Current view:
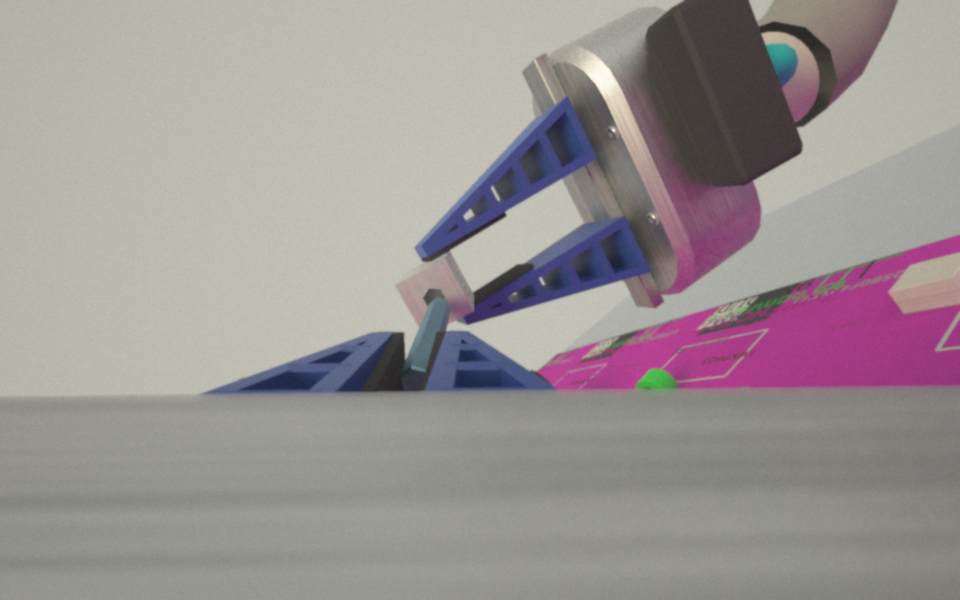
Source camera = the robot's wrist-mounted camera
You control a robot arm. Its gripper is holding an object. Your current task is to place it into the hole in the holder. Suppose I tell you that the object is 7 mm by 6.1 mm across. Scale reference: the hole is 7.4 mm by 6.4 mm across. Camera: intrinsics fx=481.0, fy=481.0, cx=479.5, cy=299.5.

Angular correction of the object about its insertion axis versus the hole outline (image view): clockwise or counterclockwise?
counterclockwise

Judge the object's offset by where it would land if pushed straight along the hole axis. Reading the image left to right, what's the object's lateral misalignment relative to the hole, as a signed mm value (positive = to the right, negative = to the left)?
+2.0 mm

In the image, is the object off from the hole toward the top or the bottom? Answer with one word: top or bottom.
bottom
